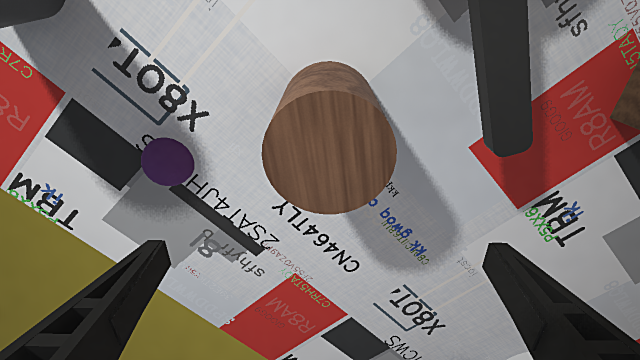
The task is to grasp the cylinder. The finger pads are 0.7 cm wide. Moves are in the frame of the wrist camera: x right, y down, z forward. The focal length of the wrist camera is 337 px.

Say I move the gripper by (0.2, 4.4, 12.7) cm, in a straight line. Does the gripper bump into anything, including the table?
No
